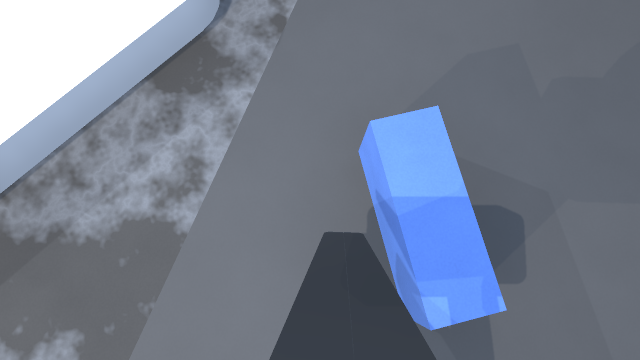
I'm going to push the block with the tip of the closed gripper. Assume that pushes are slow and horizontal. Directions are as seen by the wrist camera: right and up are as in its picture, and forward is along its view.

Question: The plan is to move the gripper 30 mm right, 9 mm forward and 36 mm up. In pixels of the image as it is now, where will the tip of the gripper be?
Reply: (419, 137)

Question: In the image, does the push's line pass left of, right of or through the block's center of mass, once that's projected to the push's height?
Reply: Left of it

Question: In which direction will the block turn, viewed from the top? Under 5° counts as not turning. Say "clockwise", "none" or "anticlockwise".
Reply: clockwise

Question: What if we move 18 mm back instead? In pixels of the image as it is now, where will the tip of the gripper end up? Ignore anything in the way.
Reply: (346, 245)

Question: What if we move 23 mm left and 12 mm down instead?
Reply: (279, 268)

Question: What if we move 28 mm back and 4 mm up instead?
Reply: (349, 238)

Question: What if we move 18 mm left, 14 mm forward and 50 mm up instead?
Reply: (295, 103)
